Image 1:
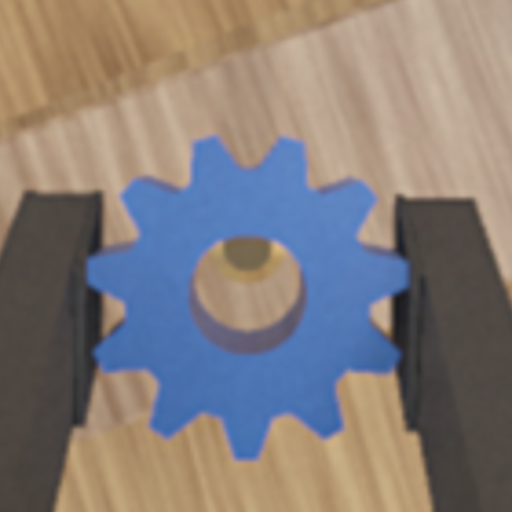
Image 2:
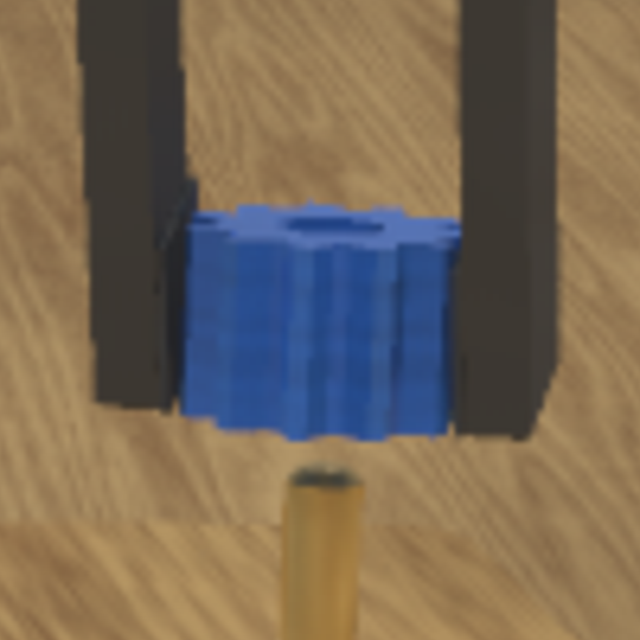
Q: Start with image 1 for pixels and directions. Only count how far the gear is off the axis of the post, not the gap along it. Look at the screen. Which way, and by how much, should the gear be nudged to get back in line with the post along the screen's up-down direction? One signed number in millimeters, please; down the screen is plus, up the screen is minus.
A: -2.2 mm
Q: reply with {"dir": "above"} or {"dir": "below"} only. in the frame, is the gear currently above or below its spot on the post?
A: {"dir": "below"}
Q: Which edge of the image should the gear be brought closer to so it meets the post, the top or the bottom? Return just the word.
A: top
